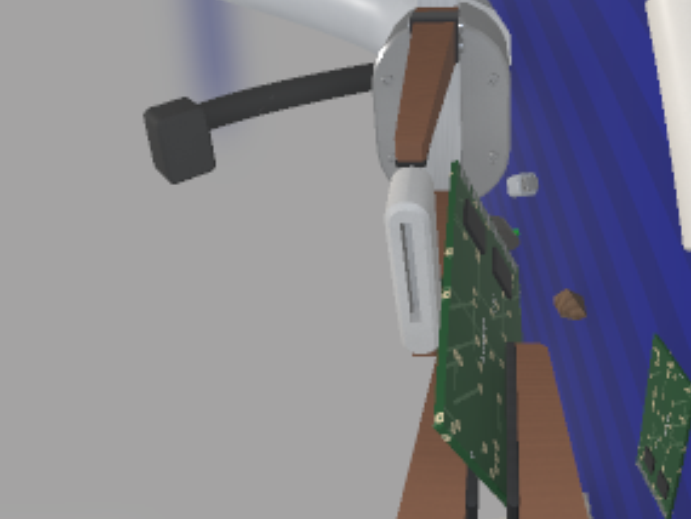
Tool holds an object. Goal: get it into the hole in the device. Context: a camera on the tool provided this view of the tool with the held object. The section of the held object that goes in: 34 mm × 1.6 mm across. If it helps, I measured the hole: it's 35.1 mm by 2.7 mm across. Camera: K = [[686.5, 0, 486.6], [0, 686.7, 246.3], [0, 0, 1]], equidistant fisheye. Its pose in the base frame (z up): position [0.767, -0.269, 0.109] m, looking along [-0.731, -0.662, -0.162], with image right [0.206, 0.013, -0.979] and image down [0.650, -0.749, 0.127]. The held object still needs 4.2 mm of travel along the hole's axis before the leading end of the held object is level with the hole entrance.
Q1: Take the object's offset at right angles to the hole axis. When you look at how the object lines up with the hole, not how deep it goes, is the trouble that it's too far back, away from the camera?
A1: No
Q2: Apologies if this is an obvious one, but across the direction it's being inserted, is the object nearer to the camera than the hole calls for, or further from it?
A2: nearer
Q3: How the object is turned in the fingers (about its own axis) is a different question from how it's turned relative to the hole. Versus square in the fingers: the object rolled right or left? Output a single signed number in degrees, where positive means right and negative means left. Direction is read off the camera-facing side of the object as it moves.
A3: -24
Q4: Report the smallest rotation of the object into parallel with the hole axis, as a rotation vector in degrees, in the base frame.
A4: [0, 0, -1]
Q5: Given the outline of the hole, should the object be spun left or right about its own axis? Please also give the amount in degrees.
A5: Right, 24°
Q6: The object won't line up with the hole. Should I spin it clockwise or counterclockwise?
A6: Spin it 24° clockwise.
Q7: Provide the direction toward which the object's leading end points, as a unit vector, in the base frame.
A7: [-0.98, -0.02, -0.21]
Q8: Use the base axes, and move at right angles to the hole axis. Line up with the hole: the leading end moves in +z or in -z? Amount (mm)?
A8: +z, 19 mm
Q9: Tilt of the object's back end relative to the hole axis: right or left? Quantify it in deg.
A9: 0°
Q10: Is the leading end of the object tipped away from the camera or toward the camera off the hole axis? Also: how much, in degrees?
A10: Away, 1°
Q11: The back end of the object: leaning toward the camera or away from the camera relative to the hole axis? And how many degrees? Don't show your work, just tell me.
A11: Toward, 1°
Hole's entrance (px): [411, 276]
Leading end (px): [486, 217]
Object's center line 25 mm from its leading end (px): [487, 295]
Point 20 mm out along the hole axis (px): [404, 335]
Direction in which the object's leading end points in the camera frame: [0.00, -0.65, 0.76]
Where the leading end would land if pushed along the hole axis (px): [487, 206]
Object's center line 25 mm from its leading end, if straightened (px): [486, 296]
